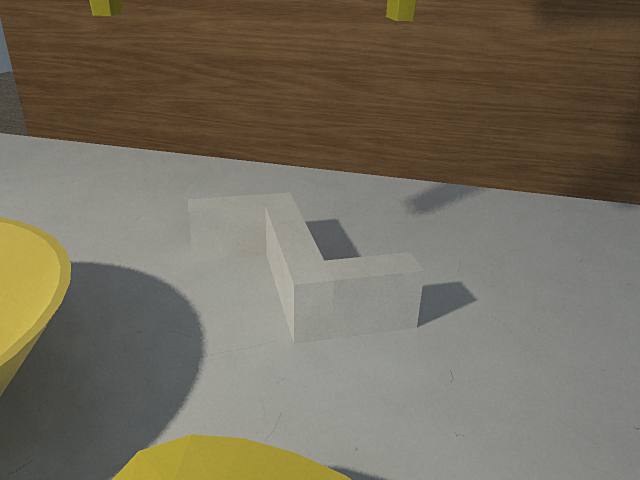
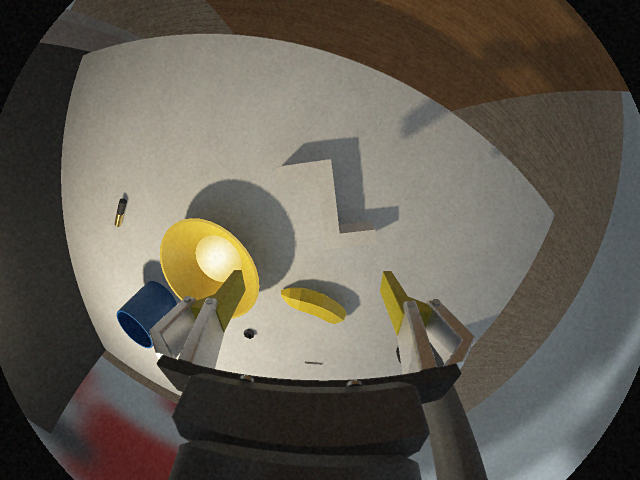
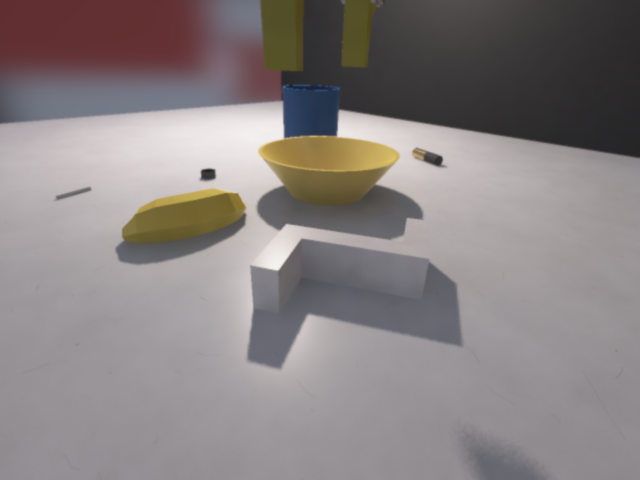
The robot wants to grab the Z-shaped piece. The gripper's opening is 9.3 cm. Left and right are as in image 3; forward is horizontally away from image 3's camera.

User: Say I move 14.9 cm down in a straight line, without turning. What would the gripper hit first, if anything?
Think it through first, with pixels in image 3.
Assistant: Path of the gripper's tip: (326, 68) to (318, 287)
Height above the table: 12.6 cm to -2.4 cm
After 9.7 cm, a finger hits the Z-shaped piece at (276, 252).
Answer: The Z-shaped piece
